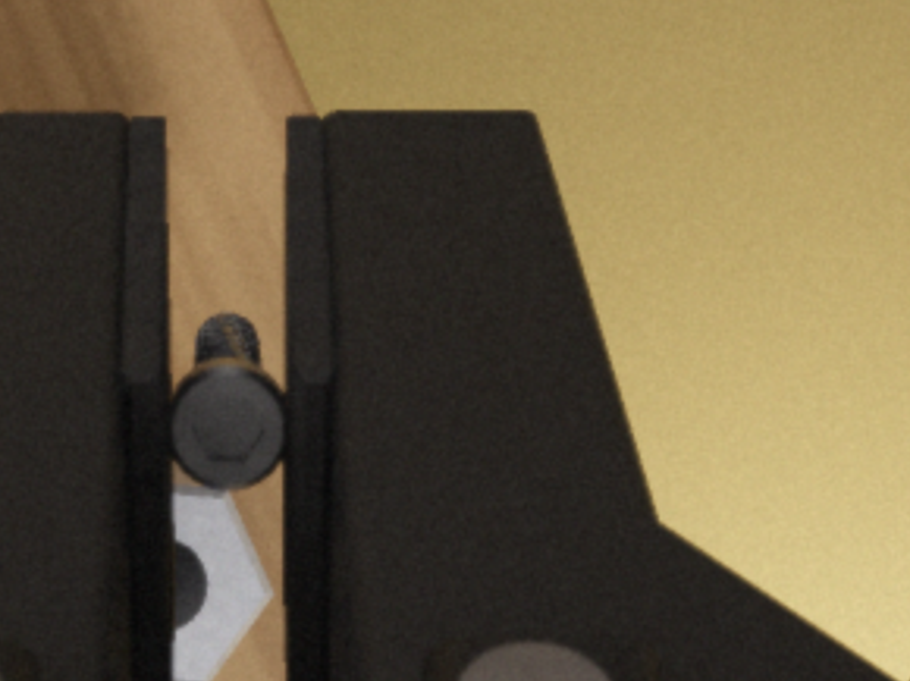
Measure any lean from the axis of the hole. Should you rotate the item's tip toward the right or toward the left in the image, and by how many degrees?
Toward the left, 7°
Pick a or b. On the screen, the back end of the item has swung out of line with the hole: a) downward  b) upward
b
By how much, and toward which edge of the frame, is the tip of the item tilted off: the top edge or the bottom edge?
2° toward the bottom edge
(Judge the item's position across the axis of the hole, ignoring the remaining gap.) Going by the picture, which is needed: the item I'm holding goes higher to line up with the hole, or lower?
lower
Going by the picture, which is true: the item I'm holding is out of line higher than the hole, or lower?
higher
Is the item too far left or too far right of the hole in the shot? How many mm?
Right, 3.0 mm
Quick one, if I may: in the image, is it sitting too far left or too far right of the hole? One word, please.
right
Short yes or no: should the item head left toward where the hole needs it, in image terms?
Yes
